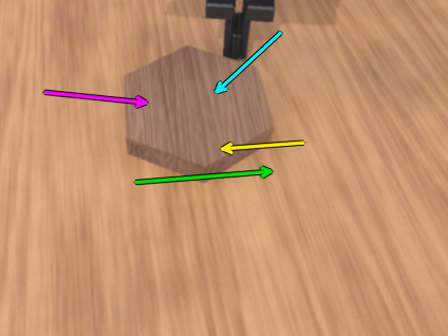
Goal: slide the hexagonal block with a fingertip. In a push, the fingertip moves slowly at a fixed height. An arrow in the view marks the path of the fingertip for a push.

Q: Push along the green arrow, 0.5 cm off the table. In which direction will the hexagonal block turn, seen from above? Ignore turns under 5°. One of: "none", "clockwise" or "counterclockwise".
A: counterclockwise

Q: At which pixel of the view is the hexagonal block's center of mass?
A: [195, 108]

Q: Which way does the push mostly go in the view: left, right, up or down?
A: right

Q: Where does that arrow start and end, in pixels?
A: From [136, 182] to [270, 171]
